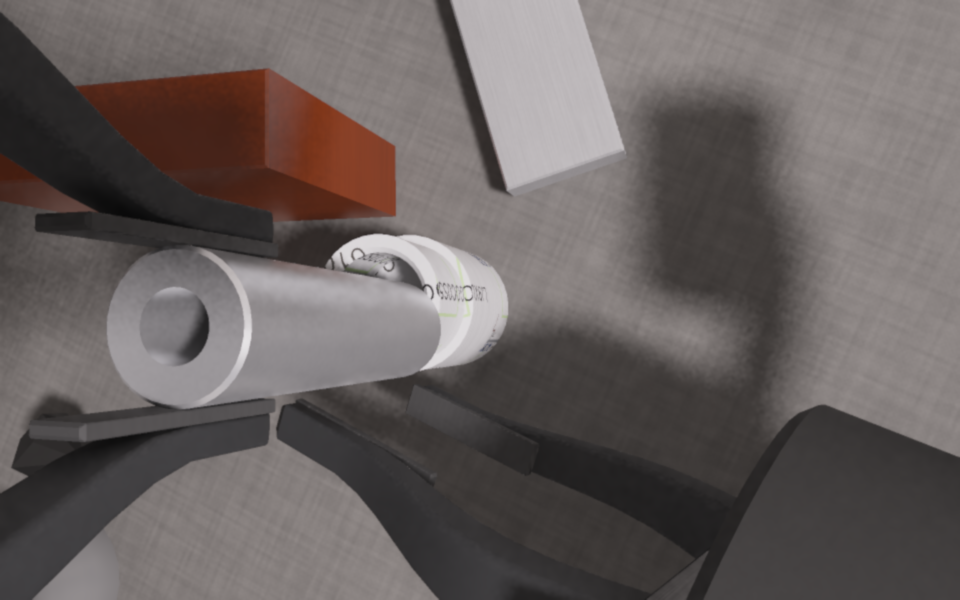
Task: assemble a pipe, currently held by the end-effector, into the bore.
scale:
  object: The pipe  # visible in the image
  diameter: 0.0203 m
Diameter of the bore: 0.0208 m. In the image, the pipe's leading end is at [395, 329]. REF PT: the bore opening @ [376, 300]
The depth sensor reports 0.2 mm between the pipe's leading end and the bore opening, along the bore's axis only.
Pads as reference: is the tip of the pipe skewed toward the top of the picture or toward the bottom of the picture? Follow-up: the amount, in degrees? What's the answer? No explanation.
0°

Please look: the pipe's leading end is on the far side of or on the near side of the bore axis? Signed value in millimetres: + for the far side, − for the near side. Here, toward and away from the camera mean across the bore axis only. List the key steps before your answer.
Tip at [395, 329], bore at [376, 300]
Gap along the axis ≈ 0.2 mm
Pushed straight in, it lands at [395, 329]
Its miss has a component of 20.6 px to the near side
Scale that way ≈ 4.43 px/mm
Offset = 20.6 / 4.43 = 4.7 mm
Answer: -4.7
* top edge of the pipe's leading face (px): [398, 282]
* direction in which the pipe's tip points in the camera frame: [0.24, 0.04, 0.97]
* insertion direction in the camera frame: [0.24, 0.04, 0.97]
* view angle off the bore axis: 21°
